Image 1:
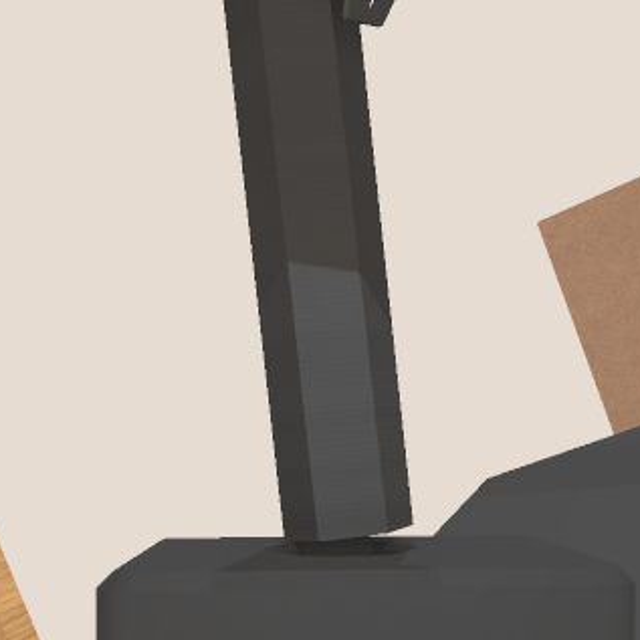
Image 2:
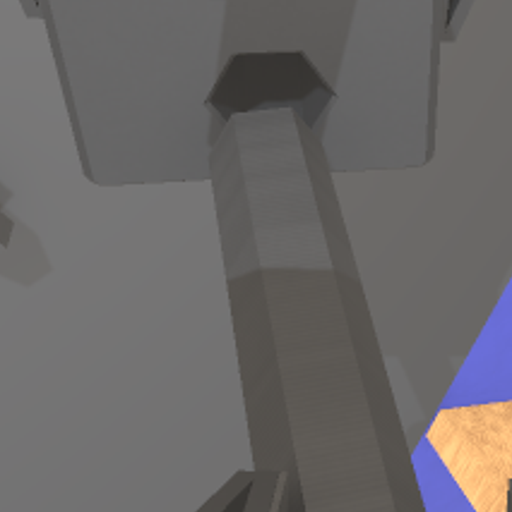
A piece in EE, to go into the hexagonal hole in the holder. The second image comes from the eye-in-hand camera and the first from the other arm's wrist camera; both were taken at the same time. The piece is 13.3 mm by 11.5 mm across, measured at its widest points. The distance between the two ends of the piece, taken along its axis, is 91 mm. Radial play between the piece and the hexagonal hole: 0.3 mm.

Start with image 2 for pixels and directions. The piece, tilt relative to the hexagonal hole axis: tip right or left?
Left
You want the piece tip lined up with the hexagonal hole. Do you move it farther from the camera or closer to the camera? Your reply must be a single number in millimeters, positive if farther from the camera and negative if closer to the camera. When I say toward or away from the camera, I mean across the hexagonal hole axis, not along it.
-6
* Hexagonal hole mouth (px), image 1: (341,547)
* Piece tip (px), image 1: (349,532)
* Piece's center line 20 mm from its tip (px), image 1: (327,335)
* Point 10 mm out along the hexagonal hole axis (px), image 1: (341,441)
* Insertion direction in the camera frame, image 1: [0.00, 1.00, 0.03]
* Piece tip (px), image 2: (265,149)
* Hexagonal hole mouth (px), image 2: (271,101)
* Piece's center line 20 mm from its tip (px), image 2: (291,269)
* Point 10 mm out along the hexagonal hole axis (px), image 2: (274,156)
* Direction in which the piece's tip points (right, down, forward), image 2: [-0.26, -0.67, 0.70]
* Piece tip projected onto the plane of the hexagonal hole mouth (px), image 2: (265,145)
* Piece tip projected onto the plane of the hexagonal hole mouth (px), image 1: (349,540)
